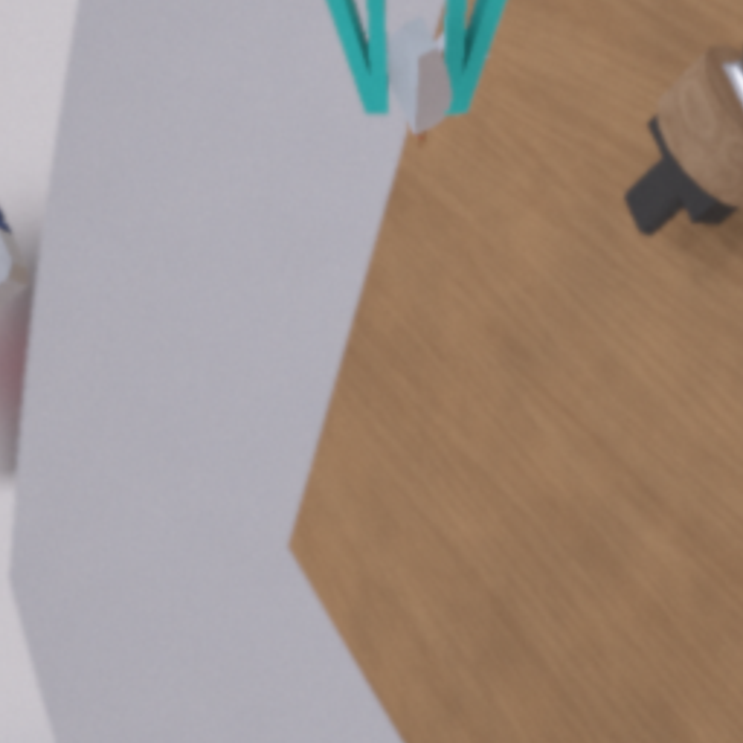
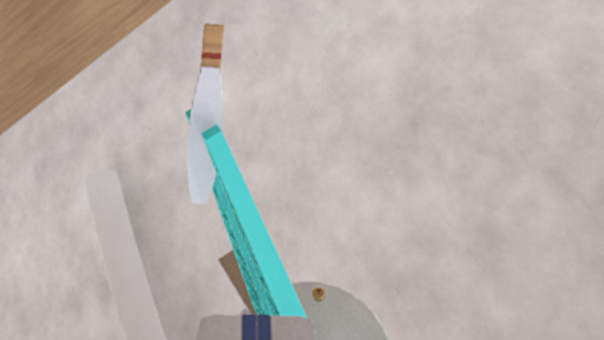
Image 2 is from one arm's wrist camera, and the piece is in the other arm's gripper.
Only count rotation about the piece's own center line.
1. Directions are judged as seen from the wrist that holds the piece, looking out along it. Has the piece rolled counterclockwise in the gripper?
yes
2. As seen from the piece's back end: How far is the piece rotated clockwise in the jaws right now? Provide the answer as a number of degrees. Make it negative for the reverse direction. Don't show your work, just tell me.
-26
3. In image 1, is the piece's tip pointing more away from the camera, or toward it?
away
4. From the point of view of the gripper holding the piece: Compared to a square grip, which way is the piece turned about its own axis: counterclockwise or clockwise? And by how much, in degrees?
counterclockwise, 26°
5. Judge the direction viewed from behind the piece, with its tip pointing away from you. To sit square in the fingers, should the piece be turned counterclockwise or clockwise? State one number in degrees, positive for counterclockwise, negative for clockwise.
-26
